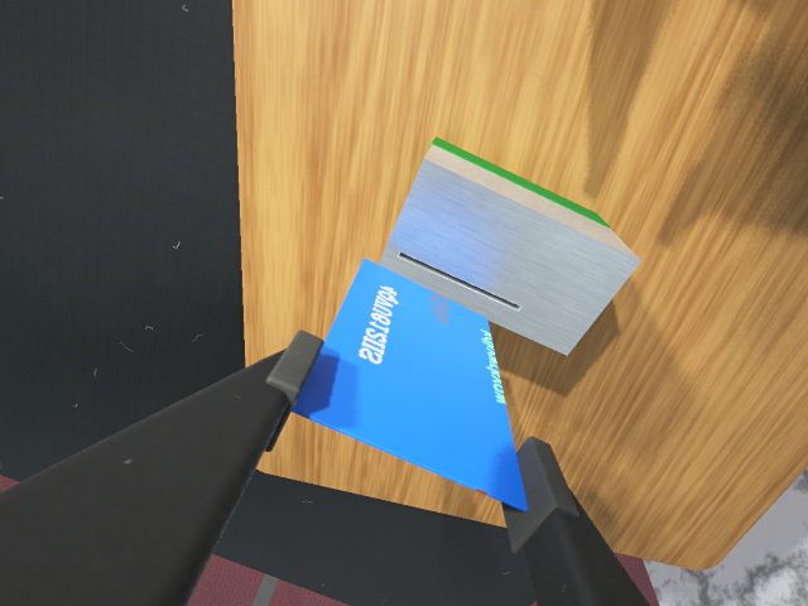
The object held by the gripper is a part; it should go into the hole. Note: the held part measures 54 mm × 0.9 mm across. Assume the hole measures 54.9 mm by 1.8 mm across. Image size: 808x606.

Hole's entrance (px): (460, 282)
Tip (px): (426, 289)
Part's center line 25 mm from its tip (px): (424, 320)
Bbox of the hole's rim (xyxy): [400, 253, 519, 309]
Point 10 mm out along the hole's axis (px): (459, 292)
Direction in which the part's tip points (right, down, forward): [0.08, -0.44, 0.89]
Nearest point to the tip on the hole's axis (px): (459, 294)
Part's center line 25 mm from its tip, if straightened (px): (420, 321)
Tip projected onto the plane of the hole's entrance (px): (429, 276)
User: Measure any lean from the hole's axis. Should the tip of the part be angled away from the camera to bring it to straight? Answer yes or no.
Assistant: no
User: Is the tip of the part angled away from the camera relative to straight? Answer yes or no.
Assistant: yes
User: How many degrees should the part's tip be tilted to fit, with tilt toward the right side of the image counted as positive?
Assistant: 3°
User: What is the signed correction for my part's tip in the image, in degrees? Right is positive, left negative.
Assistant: 3°
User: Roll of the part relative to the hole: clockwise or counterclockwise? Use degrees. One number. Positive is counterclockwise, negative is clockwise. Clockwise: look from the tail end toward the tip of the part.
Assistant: -4
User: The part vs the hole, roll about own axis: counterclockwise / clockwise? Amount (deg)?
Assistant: 4 degrees clockwise
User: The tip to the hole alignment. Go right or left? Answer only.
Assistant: Right
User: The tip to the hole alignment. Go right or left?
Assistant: Right
